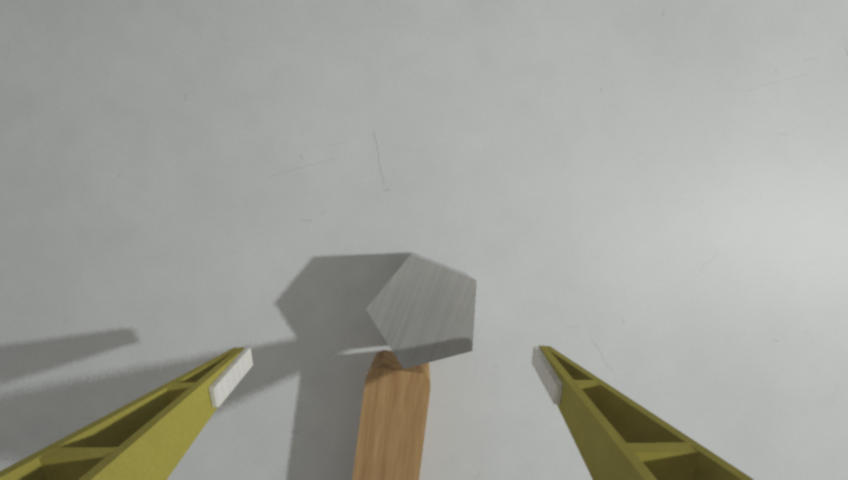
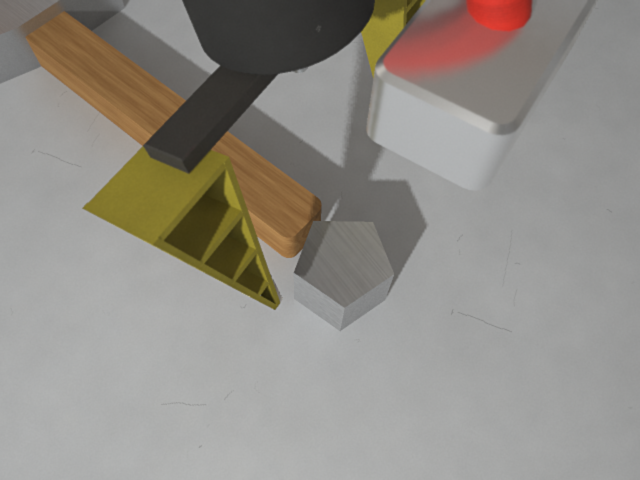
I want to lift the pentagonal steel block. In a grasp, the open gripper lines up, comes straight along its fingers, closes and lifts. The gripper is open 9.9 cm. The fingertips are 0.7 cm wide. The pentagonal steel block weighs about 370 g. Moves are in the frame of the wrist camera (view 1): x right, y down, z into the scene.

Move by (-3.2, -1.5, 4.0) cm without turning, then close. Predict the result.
A finger hits the pentagonal steel block on the way in.
